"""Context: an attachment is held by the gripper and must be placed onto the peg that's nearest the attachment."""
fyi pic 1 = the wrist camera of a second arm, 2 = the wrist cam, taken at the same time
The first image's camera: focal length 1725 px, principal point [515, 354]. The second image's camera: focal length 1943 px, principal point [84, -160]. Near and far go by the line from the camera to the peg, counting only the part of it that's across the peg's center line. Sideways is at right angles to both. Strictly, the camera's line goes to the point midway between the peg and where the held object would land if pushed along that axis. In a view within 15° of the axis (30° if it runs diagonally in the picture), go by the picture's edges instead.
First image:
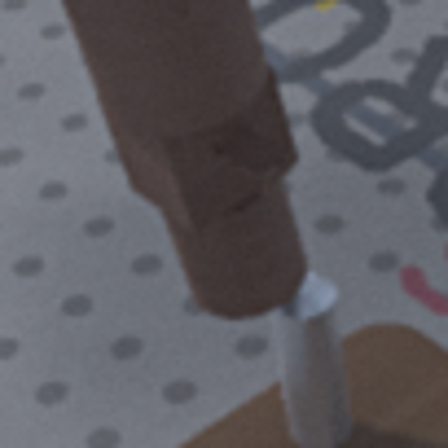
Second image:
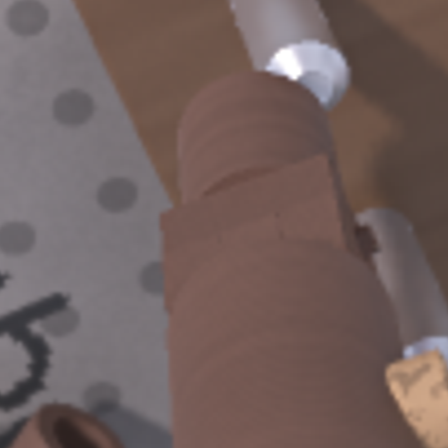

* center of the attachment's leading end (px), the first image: [250, 278]
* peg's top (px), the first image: [300, 283]
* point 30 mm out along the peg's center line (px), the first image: [259, 14]
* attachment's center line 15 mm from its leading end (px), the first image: [209, 155]
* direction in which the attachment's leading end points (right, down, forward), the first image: [0.13, 0.68, 0.73]
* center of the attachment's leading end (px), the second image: [253, 135]
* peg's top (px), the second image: [310, 91]
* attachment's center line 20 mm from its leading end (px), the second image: [277, 303]
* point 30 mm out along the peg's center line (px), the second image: [416, 342]
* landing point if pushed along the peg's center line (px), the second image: [245, 111]
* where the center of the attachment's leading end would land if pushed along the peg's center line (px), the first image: [255, 305]
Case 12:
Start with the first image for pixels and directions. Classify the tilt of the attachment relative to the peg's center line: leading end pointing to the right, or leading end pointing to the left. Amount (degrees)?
6° right
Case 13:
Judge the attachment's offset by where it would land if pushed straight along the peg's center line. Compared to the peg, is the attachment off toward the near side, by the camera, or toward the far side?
Toward the near side, 2.2 mm.
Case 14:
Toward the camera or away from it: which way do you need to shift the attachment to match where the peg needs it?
Away
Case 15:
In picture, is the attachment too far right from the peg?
No
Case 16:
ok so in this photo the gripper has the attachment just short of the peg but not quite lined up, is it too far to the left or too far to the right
too far to the left
